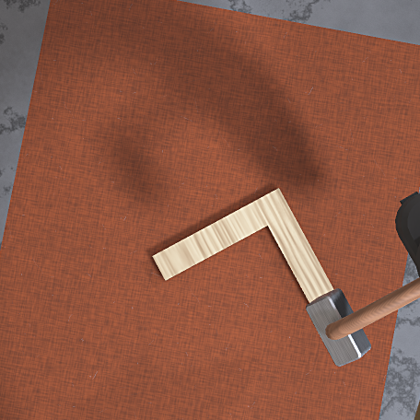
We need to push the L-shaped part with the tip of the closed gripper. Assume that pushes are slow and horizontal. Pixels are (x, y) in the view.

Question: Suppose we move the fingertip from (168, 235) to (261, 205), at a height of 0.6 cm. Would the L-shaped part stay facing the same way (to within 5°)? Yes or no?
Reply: Yes
